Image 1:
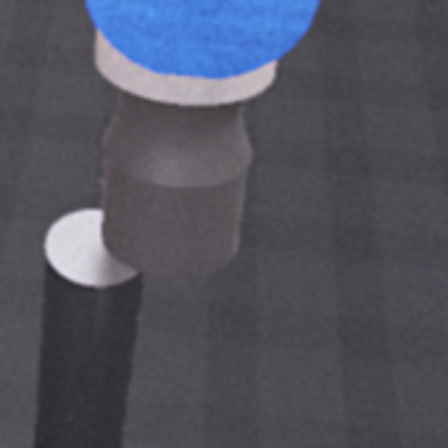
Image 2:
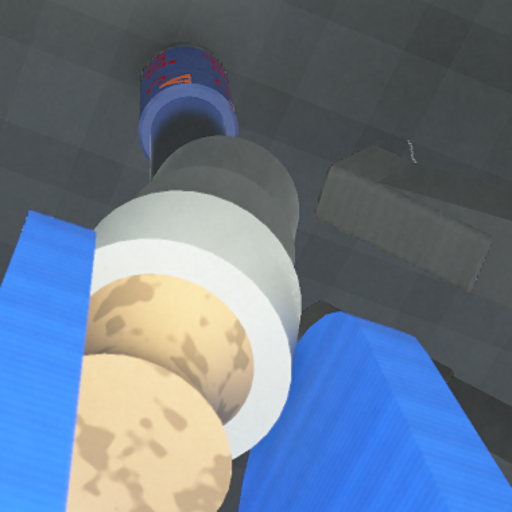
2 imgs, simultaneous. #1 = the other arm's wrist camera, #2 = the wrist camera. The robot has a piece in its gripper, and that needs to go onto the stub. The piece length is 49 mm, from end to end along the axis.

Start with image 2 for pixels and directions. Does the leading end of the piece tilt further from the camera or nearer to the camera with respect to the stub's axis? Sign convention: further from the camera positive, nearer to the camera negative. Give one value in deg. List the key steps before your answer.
Leading end at (223, 207)
30 mm back along its center line: (174, 324)
If it were straight, that would be at (246, 342)
The difference has a component of 22.3 px nearer to the camera
At about 10.03 px/mm, that's 22.3 / 10.03 = 2.2 mm
Its back end leans asin(2.2 / 30) = 4° that way, so its leading end points further from the camera
So: 4

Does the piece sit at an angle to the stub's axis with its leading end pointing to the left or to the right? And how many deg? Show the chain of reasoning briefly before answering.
Leading end at (223, 207)
30 mm back along its center line: (174, 324)
If it were straight, that would be at (246, 342)
The difference has a component of 68.8 px to the left
At about 11.59 px/mm, that's 68.8 / 11.59 = 5.9 mm
Its back end leans asin(5.9 / 30) = 11° that way, so its leading end points to the right
So: Right, 11°

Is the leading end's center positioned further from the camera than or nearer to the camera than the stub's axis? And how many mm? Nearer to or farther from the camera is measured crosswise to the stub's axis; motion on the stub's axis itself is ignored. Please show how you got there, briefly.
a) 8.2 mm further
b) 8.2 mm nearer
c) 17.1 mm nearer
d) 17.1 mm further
Image 2: leading end at (223, 207), stub at (201, 266)
Image 1: leading end at (168, 239), stub at (97, 247)
Let g be the gap along the axis, d the offset away from image 2's camera, and s the offset to the right in image 2
s ≈ 3.5 mm
In image 2 it looks -6.5 mm out along the axis: 0.45 g + 0.89 d - 0.03 s = -6.5
In image 1 it looks 1.9 mm out along the axis: 0.69 g - 0.34 d - 0.63 s = 1.9
Solving: g = 1.9 mm, d = -8.2 mm
So: b
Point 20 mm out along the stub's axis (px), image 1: (108, 128)
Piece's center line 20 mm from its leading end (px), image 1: (181, 99)
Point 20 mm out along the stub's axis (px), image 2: (209, 354)
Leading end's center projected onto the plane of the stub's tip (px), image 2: (222, 201)
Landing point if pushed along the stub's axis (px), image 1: (166, 249)
